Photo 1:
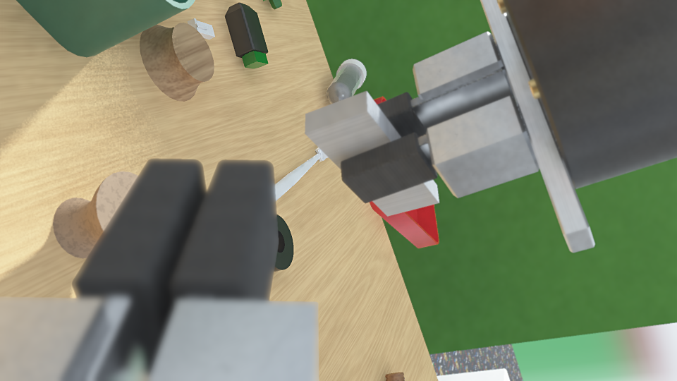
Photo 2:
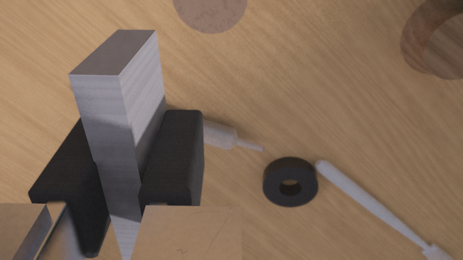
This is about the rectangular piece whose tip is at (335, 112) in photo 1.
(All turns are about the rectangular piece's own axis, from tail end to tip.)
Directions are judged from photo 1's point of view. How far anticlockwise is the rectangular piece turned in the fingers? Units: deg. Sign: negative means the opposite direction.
-4
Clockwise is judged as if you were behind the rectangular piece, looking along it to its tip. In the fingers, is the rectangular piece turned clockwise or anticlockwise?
Anticlockwise
